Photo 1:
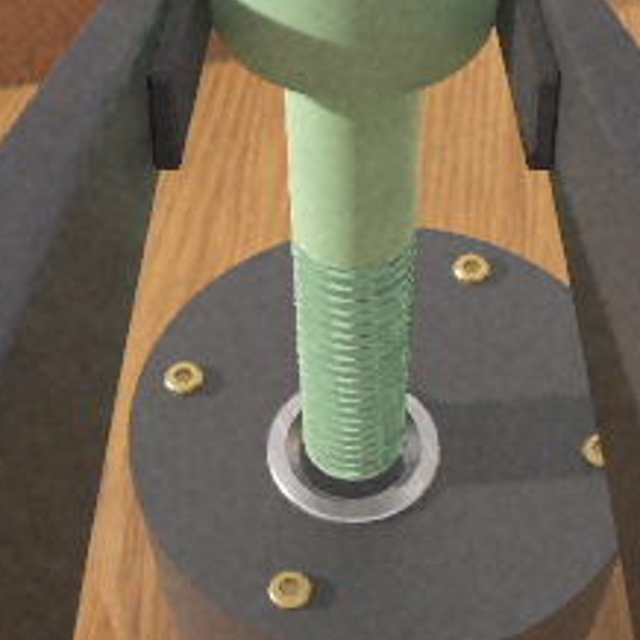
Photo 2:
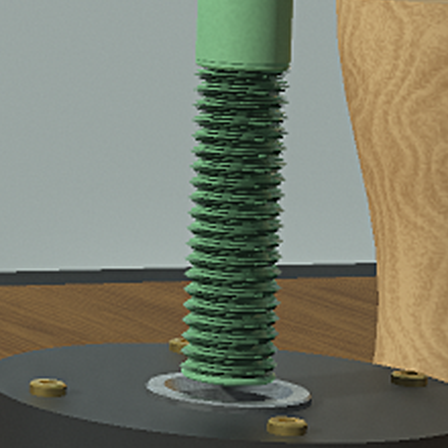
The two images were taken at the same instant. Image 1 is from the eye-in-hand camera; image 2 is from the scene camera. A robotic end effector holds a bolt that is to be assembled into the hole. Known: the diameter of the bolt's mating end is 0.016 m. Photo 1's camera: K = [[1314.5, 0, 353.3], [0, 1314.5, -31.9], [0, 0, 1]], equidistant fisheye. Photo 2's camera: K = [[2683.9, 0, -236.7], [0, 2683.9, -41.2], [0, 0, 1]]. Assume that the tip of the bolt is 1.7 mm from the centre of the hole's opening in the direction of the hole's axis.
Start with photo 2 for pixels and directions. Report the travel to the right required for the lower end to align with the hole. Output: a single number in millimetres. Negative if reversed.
0.1
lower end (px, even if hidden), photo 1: [353, 438]
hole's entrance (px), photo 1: [353, 445]
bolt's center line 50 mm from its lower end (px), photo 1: [353, 233]
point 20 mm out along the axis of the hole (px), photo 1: [353, 374]
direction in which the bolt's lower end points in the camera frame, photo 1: [0.00, 0.79, 0.62]
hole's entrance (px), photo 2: [228, 387]
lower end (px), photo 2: [228, 377]
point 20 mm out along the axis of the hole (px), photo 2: [233, 267]
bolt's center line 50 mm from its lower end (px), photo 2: [241, 76]
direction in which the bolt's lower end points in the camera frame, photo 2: [-0.04, 1.00, 0.04]
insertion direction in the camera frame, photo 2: [-0.04, 1.00, 0.04]
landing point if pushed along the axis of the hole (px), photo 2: [227, 387]
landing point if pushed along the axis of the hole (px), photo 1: [353, 444]
